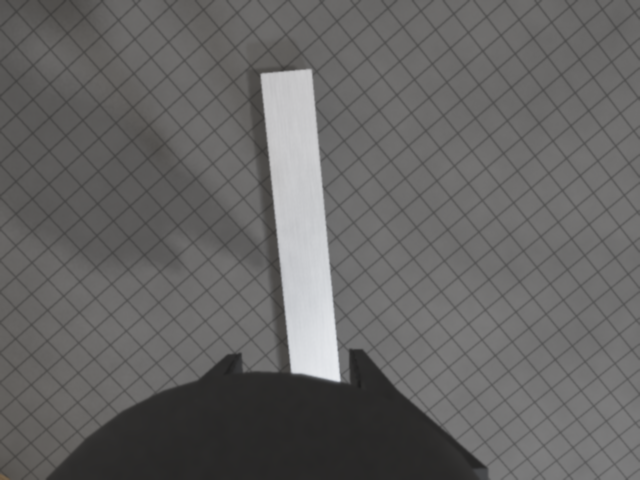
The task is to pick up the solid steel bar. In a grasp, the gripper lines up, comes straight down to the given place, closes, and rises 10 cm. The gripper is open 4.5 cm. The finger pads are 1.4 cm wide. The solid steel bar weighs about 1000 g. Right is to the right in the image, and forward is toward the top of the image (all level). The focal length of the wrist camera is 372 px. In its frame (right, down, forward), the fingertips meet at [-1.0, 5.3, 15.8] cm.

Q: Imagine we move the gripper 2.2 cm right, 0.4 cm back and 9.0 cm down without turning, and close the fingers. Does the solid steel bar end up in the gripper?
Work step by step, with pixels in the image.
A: Open fingertips: [301, 314] and [368, 312]
Their height above the table: -0.3 cm
Way in: a finger hits the solid steel bar at [299, 336].
Answer: No.

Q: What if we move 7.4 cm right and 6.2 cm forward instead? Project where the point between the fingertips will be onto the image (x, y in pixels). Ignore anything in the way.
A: [474, 219]

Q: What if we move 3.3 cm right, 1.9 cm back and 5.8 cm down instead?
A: [356, 354]
